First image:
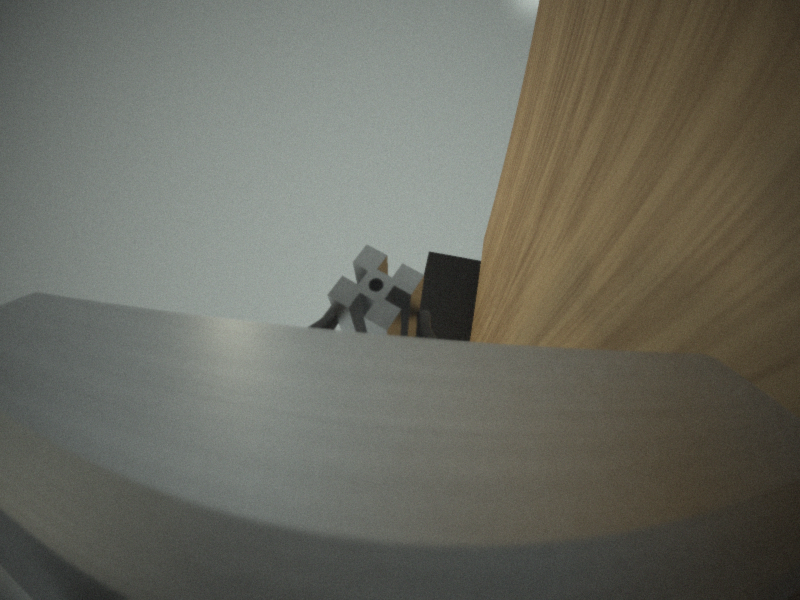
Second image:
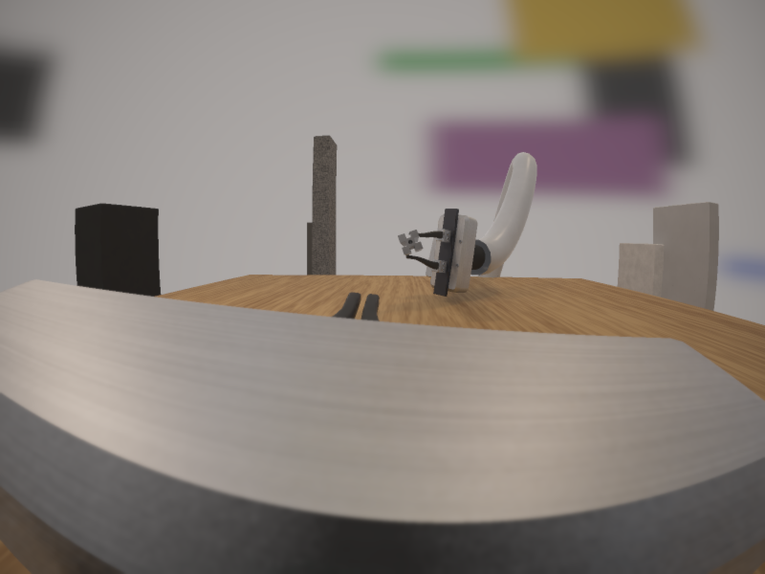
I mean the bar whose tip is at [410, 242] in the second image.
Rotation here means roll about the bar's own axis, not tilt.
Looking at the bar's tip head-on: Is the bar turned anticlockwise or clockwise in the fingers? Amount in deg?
anticlockwise, 27°
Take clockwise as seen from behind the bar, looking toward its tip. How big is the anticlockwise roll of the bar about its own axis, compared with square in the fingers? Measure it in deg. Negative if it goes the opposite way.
-27
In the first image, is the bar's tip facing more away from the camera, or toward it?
away
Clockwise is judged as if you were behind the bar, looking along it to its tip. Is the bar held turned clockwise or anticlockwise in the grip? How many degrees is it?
clockwise, 27°
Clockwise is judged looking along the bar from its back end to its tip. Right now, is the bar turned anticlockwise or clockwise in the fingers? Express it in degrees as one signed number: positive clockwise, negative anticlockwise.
+27
